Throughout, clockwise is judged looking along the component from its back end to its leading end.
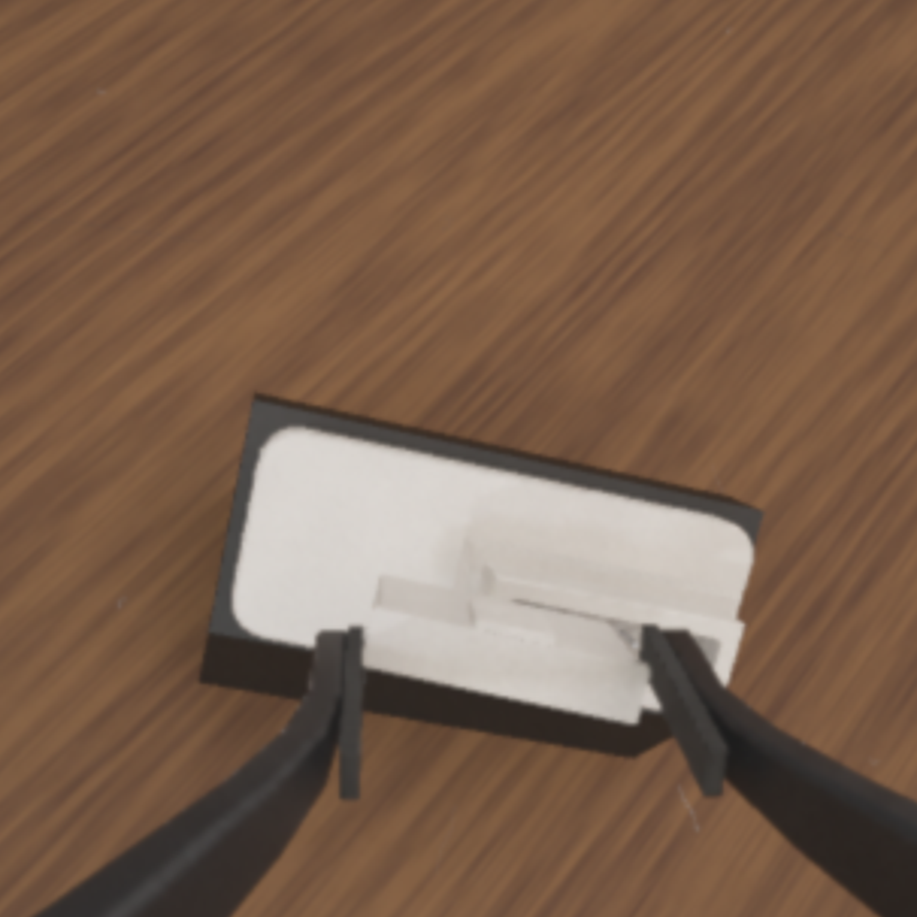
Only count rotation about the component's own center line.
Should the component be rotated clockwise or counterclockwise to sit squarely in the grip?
Counterclockwise
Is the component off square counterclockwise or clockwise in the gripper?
Clockwise
